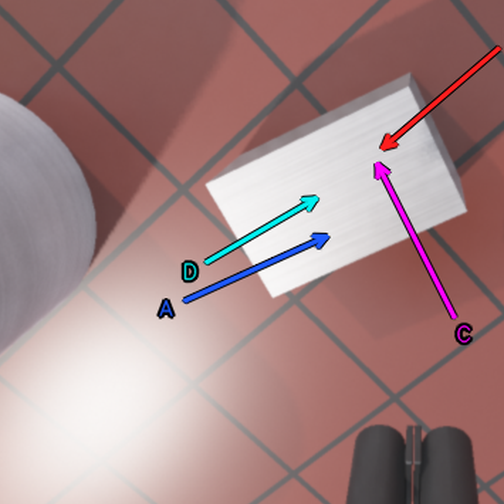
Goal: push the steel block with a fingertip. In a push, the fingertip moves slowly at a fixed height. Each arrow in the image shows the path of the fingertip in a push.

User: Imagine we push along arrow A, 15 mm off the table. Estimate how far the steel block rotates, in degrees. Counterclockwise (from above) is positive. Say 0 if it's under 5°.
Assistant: 27
